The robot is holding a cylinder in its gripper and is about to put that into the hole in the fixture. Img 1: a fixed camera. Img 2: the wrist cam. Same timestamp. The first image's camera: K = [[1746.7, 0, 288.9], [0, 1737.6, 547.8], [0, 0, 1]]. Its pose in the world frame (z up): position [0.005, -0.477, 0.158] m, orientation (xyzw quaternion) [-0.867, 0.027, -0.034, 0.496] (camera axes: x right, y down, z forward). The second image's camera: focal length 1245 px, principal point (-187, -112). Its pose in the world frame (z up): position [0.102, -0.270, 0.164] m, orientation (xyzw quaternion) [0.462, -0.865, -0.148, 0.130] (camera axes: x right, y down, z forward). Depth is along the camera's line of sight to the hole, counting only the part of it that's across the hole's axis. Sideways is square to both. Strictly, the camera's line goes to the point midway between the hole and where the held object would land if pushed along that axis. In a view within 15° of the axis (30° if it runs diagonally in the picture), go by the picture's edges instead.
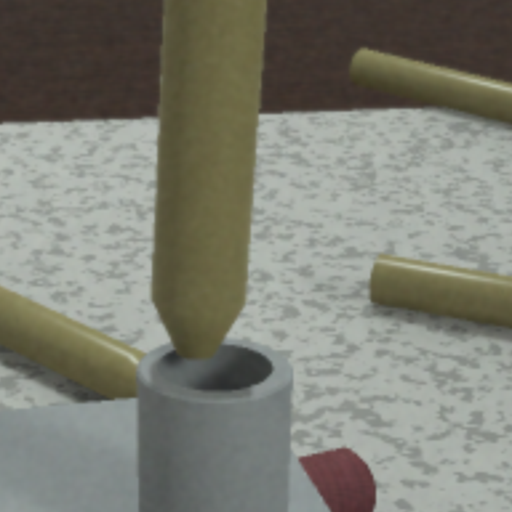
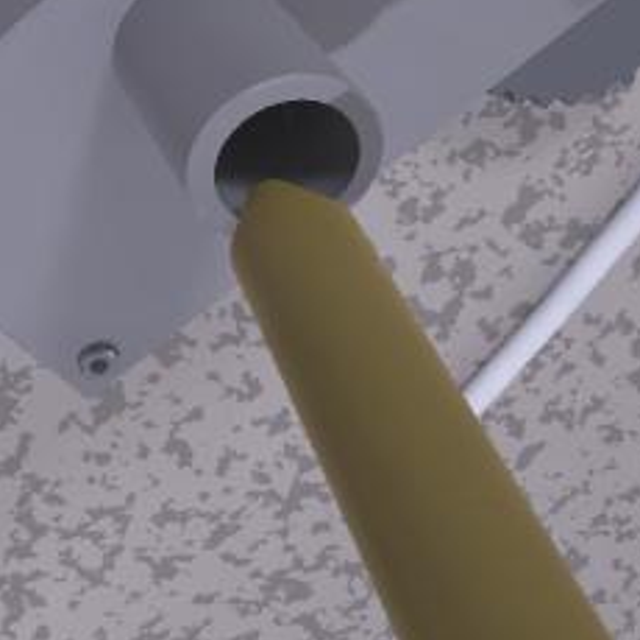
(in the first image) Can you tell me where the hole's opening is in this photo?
(215, 366)

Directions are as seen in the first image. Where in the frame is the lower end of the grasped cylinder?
(195, 353)

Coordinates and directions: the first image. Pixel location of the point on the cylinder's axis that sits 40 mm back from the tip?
(213, 27)

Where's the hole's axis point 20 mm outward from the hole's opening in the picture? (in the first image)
(216, 213)

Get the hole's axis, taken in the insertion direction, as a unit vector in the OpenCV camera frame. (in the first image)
[-0.03, 0.86, 0.50]

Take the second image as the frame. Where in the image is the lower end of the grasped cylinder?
(270, 199)

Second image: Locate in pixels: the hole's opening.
(287, 164)

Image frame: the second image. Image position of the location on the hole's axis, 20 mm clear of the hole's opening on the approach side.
(395, 308)

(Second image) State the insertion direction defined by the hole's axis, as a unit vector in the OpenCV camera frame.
[-0.09, -0.38, 0.92]

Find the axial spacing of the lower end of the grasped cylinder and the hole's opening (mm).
0 mm

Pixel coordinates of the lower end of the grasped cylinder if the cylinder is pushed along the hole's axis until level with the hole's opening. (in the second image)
(268, 197)

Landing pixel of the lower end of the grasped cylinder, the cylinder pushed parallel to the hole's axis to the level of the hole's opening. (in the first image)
(195, 356)

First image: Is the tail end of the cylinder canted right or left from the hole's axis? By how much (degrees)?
Right, 3°

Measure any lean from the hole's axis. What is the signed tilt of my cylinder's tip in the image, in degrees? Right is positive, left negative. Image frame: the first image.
-3°

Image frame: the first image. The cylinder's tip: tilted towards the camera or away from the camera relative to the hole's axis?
Towards

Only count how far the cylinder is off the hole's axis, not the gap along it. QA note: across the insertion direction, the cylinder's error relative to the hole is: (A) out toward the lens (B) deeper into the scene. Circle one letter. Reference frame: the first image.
B

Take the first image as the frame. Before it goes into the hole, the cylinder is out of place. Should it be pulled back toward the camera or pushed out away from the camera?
Pulled back

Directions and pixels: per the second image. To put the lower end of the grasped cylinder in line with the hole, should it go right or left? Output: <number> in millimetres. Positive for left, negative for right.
-3

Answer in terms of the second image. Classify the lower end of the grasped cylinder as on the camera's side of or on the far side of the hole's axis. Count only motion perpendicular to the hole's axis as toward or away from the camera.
Far side
